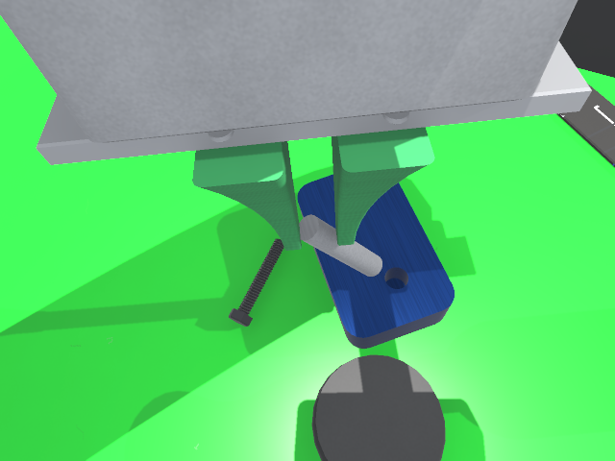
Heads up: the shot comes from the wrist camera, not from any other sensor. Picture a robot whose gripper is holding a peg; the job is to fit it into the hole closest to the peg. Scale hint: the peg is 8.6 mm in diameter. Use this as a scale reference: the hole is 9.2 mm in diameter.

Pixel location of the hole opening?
[396, 278]
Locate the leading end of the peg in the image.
[372, 265]
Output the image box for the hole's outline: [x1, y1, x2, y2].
[384, 267, 408, 289]
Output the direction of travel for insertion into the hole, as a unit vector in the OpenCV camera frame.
[0.14, 0.45, 0.88]
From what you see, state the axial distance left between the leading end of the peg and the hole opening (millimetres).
11 mm
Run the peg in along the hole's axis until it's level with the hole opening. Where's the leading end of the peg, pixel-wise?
[372, 275]
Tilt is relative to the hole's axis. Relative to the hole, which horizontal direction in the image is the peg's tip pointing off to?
Right
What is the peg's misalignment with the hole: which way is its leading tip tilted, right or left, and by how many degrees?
Right, 30 degrees
